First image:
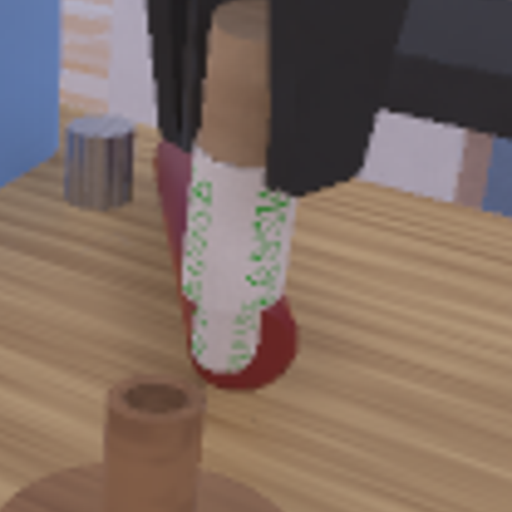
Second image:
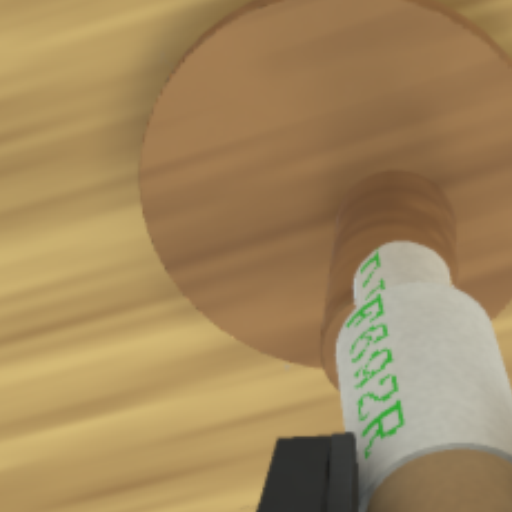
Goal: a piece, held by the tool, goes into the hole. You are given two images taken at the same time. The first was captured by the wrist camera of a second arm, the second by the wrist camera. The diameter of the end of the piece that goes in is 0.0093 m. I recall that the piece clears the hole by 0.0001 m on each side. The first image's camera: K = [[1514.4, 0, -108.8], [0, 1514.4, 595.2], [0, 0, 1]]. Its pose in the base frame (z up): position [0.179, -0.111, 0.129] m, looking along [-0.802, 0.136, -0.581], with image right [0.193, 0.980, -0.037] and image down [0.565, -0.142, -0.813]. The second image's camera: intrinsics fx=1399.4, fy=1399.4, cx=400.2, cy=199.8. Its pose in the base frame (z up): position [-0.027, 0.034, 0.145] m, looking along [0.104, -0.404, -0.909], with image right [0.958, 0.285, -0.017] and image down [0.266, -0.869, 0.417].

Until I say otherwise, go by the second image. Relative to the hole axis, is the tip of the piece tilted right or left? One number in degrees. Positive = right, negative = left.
-8

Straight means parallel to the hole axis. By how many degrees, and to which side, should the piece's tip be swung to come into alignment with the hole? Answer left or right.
8 degrees, right

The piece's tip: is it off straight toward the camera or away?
Toward, by 4°.

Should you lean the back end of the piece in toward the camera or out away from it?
toward

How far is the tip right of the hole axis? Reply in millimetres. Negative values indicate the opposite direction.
0.6

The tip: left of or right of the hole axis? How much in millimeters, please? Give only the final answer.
Right, 0.6 mm

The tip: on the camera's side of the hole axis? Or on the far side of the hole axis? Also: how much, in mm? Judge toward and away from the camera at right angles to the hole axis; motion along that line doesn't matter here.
Camera's side, 11.0 mm

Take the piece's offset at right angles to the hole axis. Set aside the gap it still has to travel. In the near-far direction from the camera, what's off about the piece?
It's too near the camera.
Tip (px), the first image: (222, 357)
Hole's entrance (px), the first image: (156, 395)
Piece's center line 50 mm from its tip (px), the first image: (264, 28)
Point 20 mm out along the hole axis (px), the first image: (165, 267)
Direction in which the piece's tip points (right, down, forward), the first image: [0.05, 0.71, 0.70]
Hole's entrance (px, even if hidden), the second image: (390, 352)
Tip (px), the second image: (399, 274)
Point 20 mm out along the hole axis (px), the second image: (384, 468)
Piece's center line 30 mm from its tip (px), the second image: (442, 478)
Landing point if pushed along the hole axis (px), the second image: (400, 257)
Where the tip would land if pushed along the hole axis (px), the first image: (220, 379)

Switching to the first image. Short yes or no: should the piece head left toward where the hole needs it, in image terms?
Yes

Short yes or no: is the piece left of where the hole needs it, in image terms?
No
